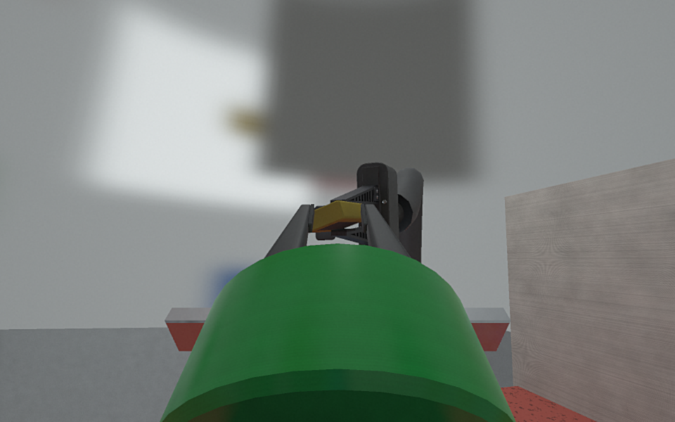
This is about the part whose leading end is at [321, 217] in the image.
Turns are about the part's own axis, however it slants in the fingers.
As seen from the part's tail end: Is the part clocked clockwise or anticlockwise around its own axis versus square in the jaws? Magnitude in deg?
Clockwise, 19°
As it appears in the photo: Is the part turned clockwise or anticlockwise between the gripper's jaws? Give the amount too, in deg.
Anticlockwise, 19°
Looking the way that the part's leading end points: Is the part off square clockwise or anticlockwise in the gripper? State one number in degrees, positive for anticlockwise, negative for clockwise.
-19
